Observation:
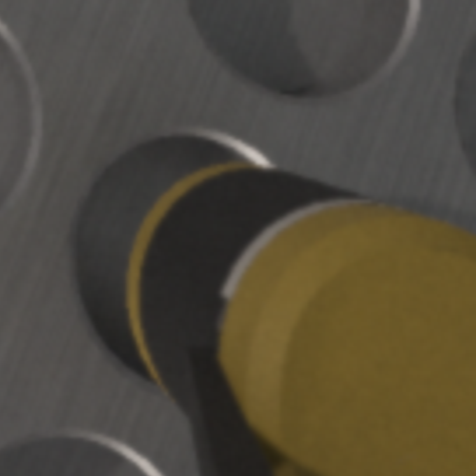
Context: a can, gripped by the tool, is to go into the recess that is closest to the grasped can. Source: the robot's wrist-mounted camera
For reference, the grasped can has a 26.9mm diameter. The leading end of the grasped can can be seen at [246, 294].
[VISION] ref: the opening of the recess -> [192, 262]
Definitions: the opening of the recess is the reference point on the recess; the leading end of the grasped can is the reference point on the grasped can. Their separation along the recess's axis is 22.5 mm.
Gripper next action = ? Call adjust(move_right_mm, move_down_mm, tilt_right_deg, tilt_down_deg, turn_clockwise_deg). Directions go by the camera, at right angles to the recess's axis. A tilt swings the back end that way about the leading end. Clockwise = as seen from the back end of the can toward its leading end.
adjust(-1.0, -0.3, 0, 0, 0)
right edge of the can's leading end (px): [350, 294]
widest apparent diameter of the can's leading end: 236 px
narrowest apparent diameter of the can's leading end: 203 px
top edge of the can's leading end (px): [237, 180]
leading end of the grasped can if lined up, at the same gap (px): [237, 291]
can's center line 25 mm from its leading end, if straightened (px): [312, 336]
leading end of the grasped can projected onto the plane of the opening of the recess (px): [200, 265]
